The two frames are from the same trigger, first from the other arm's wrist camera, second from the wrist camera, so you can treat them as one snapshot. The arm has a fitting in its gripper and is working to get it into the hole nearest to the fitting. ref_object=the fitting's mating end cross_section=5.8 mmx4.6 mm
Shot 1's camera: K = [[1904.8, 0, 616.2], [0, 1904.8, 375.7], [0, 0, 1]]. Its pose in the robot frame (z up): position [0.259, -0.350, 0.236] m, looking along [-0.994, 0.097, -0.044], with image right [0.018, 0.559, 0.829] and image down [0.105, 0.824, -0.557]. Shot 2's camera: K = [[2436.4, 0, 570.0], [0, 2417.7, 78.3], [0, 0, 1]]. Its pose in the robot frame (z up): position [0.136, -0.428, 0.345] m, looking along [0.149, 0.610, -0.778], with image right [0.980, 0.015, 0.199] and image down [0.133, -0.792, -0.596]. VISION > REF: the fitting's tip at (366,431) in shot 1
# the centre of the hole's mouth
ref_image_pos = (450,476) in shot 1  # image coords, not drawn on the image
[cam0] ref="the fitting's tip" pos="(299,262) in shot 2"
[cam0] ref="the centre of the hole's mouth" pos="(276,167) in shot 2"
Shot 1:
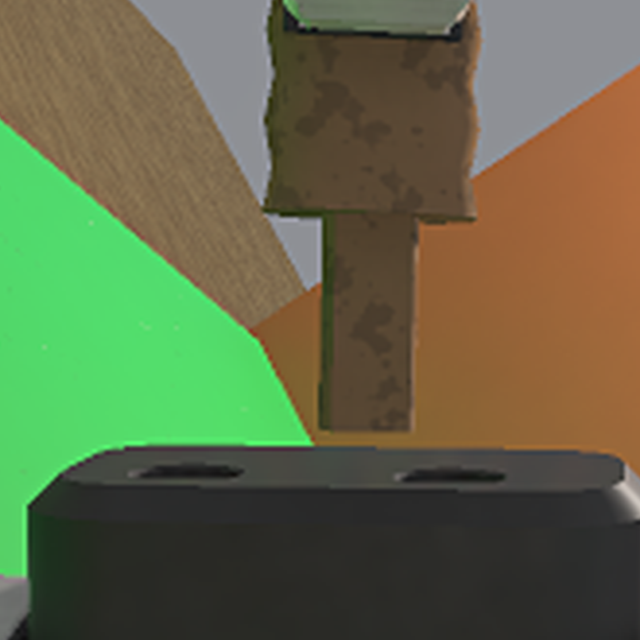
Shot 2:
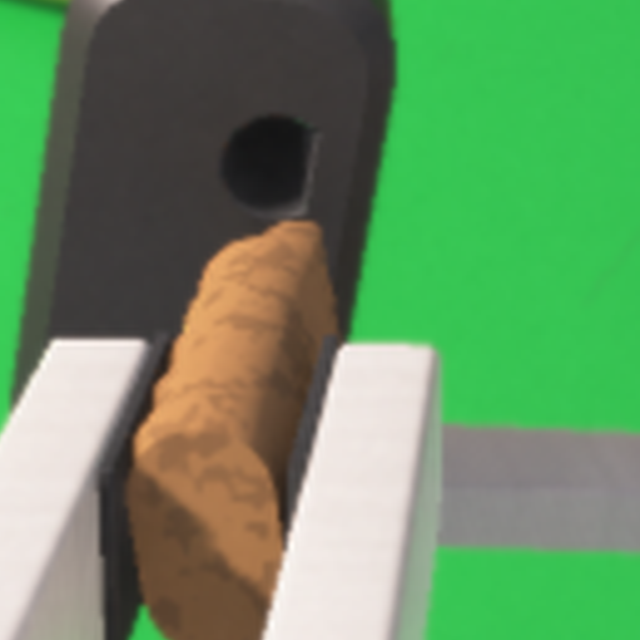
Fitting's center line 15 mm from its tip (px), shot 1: (371,186)
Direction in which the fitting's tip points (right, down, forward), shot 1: [-0.02, 1.00, -0.01]
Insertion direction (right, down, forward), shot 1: [-0.02, 0.99, 0.10]
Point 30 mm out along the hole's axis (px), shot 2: (268,366)
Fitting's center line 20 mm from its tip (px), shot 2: (257,392)
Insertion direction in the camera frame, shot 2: [-0.10, -0.31, 0.95]
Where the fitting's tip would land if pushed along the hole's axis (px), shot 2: (299,244)
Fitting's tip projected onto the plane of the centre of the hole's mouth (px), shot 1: (366,481)
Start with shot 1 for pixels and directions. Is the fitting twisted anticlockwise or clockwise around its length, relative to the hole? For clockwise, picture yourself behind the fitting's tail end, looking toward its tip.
Anticlockwise
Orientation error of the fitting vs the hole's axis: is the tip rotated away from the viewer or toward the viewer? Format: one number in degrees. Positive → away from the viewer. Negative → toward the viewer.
-6
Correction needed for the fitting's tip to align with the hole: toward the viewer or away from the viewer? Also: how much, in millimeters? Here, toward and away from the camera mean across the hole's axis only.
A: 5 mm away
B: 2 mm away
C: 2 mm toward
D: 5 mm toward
B
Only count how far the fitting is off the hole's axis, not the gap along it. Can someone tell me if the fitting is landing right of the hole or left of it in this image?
It's landing left of it.
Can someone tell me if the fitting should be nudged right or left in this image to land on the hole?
It should be nudged right.
